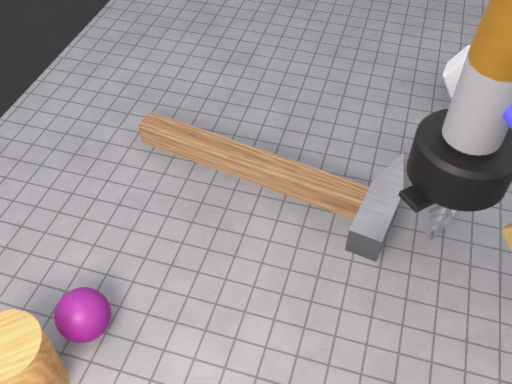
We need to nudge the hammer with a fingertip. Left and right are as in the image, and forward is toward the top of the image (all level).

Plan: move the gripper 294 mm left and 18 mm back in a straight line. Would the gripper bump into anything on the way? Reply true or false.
true
